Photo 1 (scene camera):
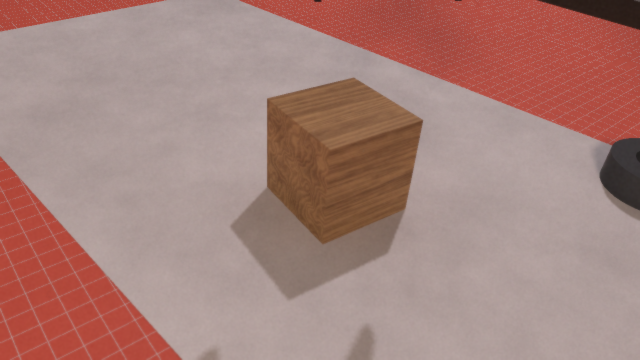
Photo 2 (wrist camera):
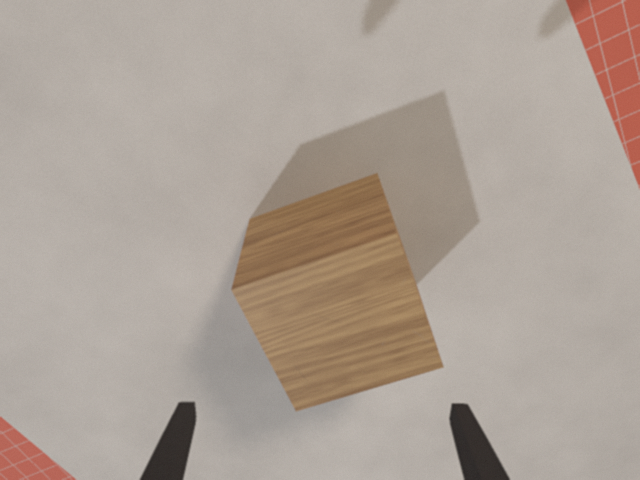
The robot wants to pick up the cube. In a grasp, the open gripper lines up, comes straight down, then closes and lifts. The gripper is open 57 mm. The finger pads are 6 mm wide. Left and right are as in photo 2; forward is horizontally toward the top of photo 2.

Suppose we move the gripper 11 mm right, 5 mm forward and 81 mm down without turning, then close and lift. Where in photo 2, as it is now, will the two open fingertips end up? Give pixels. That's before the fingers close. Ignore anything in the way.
(270, 231) and (431, 233)

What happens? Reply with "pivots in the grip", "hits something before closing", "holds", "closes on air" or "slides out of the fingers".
slides out of the fingers

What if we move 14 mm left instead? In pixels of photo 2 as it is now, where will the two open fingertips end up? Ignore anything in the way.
(134, 409) and (389, 410)

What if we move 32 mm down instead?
(218, 325) and (424, 327)

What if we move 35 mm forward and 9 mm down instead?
(186, 249) and (458, 252)

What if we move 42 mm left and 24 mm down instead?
(55, 342) and (272, 344)
